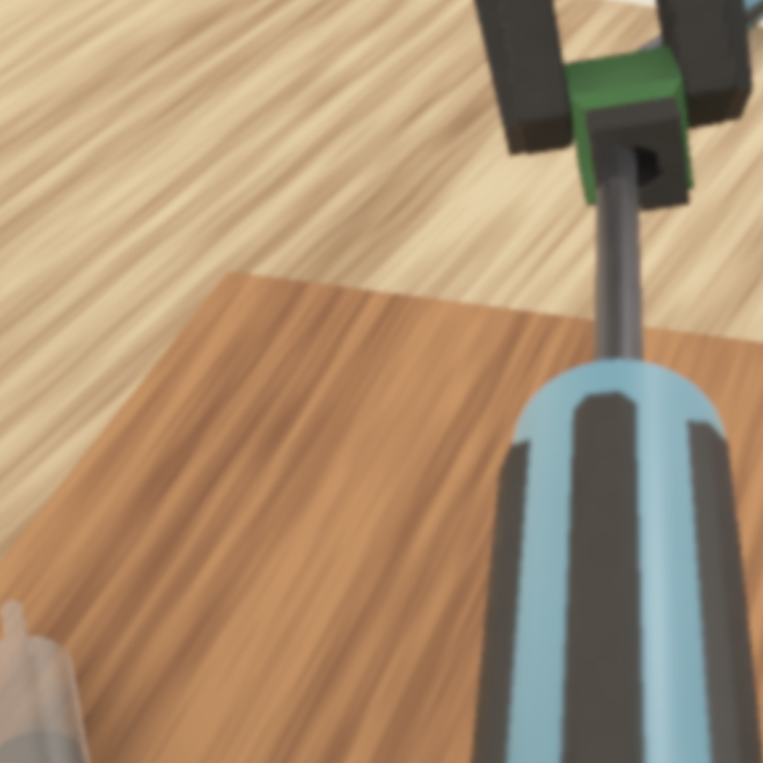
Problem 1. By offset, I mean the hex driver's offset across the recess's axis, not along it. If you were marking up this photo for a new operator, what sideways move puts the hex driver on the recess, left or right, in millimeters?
Right, 2.6 mm
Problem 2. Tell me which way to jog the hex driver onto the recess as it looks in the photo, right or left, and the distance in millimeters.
Right, 2.6 millimeters
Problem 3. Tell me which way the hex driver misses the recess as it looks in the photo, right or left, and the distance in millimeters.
Left, 2.6 millimeters
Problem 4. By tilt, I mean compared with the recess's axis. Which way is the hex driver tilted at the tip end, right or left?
Right
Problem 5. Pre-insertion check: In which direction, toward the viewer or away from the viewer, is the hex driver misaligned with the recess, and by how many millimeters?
Toward the viewer, 2.9 mm
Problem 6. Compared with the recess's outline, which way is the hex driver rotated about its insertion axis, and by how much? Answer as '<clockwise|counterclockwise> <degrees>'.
clockwise 7
